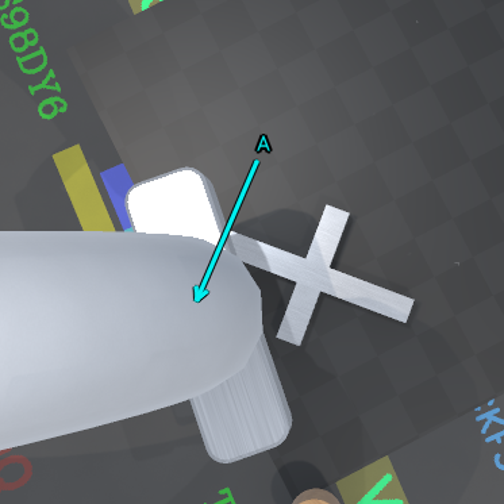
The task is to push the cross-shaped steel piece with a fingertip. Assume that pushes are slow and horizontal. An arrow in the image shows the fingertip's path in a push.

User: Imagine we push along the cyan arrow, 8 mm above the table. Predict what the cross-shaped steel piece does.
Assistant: It slides, and turns counterclockwise by about 35° (seen from above).
